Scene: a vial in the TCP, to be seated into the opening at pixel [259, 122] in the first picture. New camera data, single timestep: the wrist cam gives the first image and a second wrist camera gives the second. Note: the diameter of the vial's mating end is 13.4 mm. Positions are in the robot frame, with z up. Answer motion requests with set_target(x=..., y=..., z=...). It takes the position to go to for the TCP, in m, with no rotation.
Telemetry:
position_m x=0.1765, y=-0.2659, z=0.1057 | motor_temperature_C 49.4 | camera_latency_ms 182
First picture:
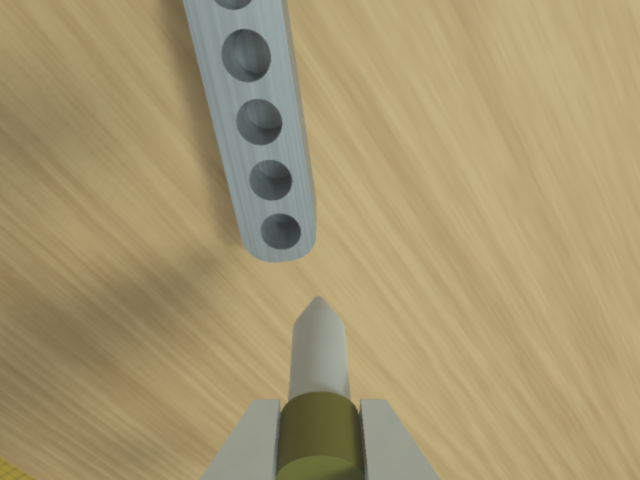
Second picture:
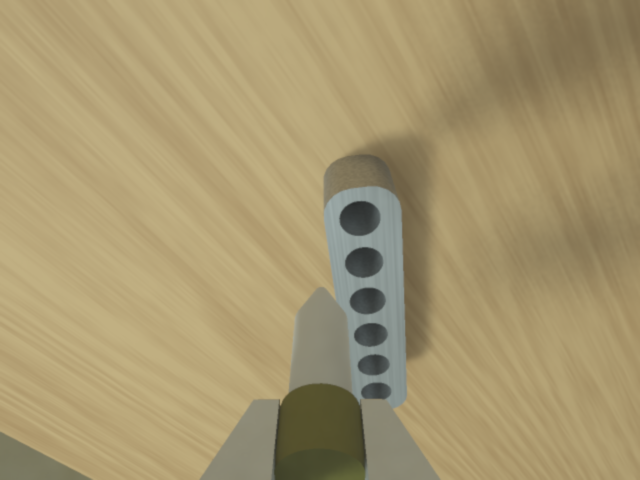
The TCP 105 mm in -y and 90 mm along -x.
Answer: set_target(x=0.0865, y=-0.3709, z=0.1057)
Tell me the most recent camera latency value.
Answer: 182 ms
